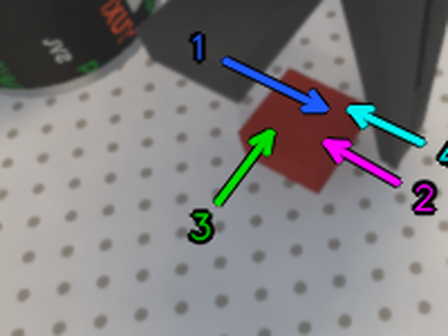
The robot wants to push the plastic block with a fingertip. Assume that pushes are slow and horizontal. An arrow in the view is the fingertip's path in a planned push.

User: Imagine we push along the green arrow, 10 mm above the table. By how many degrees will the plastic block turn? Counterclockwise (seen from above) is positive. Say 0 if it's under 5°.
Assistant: -23
